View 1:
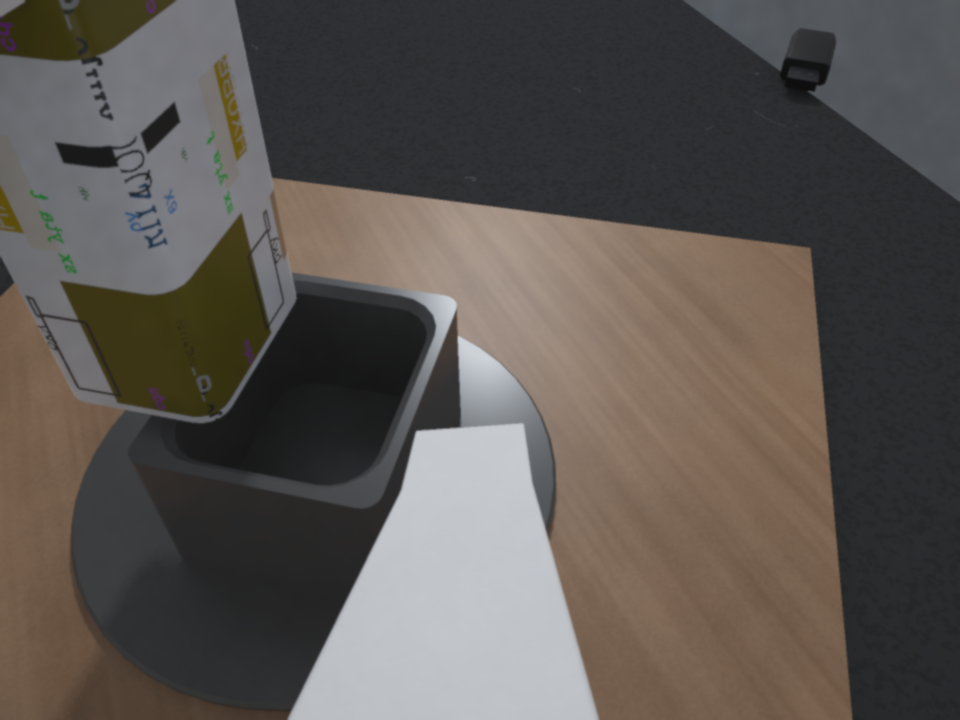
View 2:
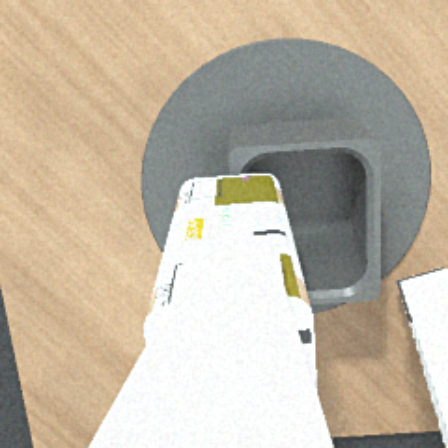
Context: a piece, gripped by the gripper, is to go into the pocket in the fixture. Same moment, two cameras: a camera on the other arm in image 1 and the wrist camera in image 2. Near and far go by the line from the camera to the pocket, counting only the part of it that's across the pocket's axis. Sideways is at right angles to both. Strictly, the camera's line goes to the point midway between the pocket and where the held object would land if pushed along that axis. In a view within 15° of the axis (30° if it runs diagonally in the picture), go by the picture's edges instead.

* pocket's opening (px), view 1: x=306, y=371
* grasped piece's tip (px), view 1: x=191, y=339
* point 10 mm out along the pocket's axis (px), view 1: x=297, y=333
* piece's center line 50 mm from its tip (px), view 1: x=107, y=98
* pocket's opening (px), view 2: x=307, y=227
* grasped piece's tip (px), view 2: x=233, y=235
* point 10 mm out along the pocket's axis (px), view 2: x=310, y=238
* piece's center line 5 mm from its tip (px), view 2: x=233, y=241
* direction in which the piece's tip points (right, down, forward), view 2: [-0.02, -0.30, 0.95]
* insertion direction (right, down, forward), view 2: [-0.01, -0.31, 0.95]
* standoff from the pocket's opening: 3.3 mm
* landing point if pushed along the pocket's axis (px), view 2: x=233, y=231
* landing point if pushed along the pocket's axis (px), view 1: x=195, y=351

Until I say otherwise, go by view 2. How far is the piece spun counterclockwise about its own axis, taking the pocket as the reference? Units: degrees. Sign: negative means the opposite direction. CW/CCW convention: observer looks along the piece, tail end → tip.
+1
